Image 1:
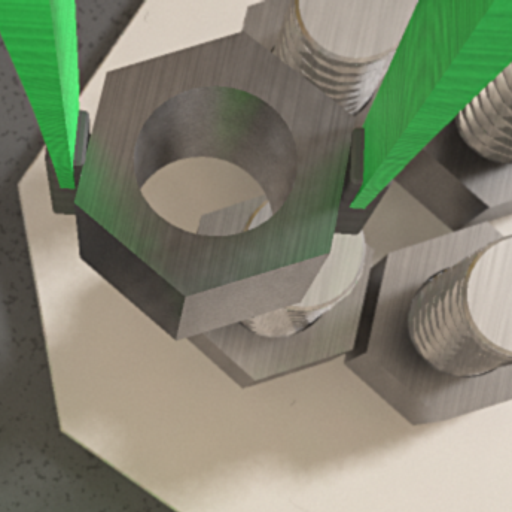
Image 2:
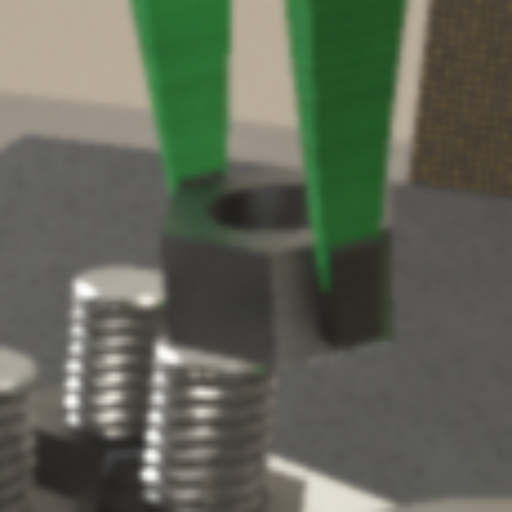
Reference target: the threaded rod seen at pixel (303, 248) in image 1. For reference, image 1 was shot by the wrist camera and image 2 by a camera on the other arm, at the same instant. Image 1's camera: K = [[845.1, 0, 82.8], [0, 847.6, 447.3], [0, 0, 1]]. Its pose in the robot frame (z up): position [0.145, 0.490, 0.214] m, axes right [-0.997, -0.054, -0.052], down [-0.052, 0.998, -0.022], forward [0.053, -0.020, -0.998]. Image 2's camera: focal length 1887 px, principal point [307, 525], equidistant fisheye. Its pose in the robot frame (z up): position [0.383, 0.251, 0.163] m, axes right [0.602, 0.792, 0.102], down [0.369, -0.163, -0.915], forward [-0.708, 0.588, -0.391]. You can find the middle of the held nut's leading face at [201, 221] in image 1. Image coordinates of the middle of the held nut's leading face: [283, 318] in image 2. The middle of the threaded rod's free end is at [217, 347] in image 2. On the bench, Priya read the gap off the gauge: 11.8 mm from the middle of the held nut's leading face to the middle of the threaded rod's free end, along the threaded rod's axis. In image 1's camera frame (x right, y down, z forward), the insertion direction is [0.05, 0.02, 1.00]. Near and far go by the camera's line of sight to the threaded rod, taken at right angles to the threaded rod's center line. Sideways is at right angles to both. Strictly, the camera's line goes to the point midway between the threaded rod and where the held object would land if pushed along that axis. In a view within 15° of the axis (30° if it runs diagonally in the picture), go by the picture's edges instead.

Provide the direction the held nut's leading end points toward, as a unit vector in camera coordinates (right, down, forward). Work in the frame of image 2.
[0.04, 0.88, 0.48]

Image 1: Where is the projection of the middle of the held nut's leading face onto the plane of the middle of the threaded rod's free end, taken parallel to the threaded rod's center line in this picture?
[196, 239]

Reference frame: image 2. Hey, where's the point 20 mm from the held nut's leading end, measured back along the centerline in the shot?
[278, 209]

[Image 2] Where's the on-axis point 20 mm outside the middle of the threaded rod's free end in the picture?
[226, 242]

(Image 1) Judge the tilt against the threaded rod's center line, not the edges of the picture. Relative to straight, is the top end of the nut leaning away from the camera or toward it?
It leans 9 degrees away from the camera.

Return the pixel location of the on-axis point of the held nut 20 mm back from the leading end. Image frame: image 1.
[215, 161]

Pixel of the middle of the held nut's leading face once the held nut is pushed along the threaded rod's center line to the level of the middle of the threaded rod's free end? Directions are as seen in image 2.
[277, 381]

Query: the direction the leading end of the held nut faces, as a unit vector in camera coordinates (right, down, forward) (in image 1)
[0.04, 0.19, 0.98]

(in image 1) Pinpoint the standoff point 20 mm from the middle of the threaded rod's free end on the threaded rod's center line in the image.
[329, 216]

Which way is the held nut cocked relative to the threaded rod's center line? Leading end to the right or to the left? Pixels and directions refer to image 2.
right
